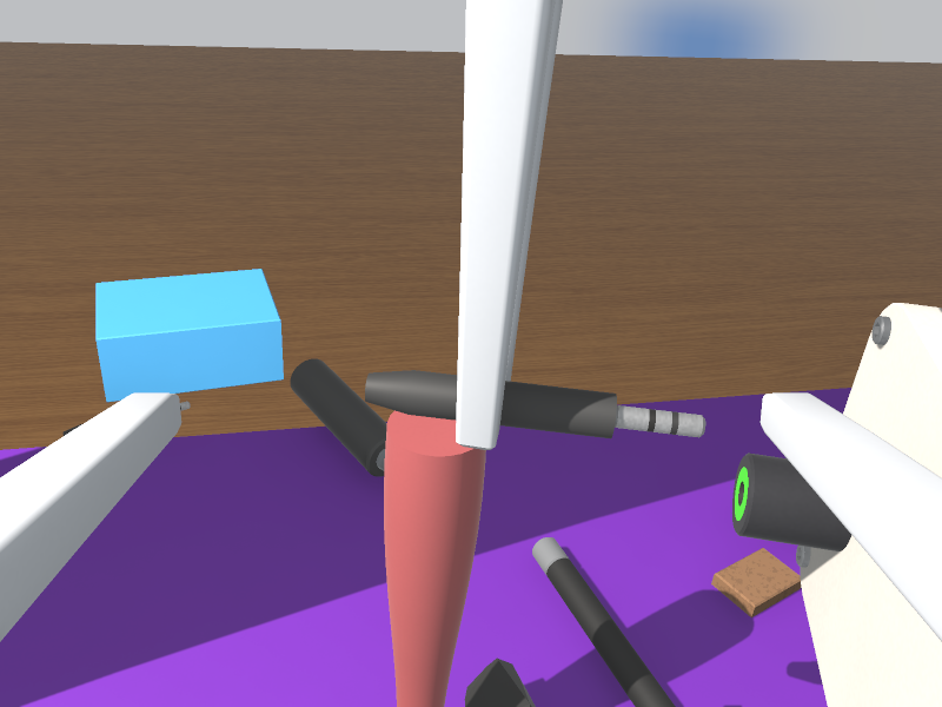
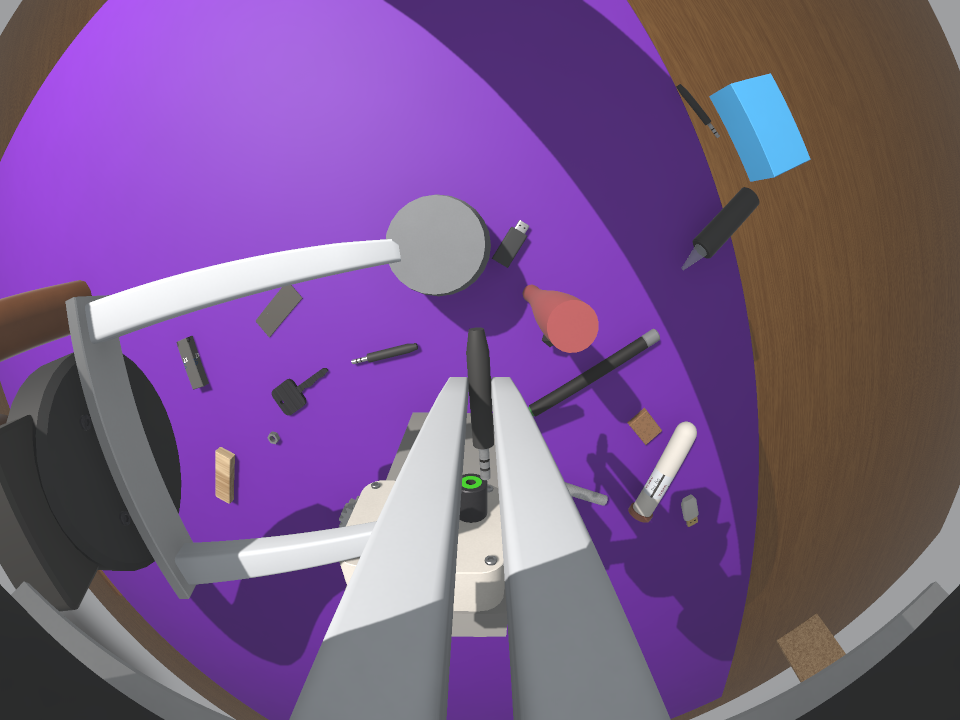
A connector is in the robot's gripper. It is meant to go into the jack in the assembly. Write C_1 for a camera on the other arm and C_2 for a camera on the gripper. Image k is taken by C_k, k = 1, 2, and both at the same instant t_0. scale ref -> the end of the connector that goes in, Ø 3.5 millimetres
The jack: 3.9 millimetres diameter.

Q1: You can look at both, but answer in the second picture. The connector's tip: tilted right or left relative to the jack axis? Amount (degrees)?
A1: right, 3°
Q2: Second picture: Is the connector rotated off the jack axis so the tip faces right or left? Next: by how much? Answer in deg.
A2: right, 3°
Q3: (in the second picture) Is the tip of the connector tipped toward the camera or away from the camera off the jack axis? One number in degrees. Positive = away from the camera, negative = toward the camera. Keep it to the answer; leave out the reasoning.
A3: 0
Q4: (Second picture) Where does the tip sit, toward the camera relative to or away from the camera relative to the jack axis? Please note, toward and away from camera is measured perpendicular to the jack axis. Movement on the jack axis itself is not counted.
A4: toward
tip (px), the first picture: (703, 426)
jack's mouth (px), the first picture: (741, 493)
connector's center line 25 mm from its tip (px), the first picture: (542, 407)
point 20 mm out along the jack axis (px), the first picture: (610, 473)
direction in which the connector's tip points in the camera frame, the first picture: [0.99, 0.11, -0.05]
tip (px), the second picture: (485, 478)
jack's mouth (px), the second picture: (470, 482)
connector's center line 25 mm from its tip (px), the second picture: (481, 414)
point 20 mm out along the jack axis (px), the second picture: (470, 435)
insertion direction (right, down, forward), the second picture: [0.00, 0.96, 0.28]
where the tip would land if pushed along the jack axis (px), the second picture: (485, 494)
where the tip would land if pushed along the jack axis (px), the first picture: (748, 433)
